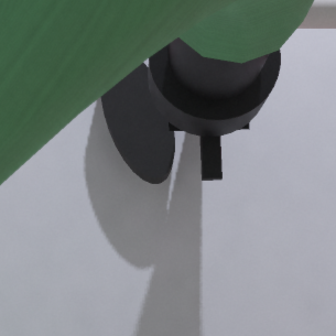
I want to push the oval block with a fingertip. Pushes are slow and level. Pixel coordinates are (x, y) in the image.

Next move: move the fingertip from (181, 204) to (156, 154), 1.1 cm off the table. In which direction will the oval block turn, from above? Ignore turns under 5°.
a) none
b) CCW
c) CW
a
